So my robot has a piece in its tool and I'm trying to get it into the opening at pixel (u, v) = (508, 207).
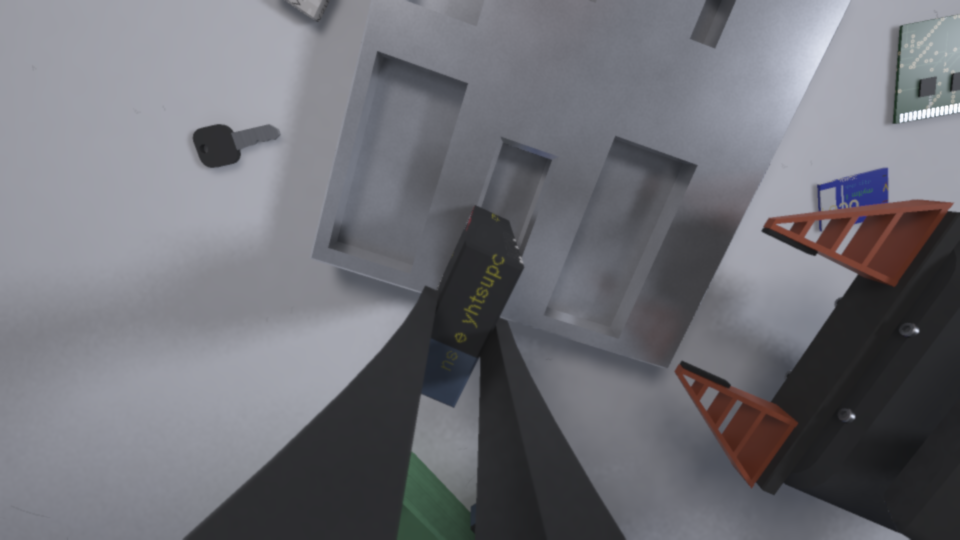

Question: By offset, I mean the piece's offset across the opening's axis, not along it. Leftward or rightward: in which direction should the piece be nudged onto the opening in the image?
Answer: Rightward

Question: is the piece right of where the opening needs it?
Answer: no

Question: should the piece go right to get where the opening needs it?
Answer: yes

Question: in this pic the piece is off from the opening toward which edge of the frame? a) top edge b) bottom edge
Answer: b

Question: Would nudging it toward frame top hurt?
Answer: No

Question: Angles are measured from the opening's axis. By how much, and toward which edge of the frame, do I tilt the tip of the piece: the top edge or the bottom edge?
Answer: 1.8° toward the top edge

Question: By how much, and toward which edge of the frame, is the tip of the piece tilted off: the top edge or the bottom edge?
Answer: 1.8° toward the bottom edge

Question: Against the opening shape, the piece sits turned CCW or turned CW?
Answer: CW

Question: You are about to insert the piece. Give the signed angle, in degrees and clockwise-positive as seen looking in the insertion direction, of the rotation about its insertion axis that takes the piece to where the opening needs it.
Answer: -6.2°

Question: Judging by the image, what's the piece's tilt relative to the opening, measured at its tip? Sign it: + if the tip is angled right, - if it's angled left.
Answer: 1.8°
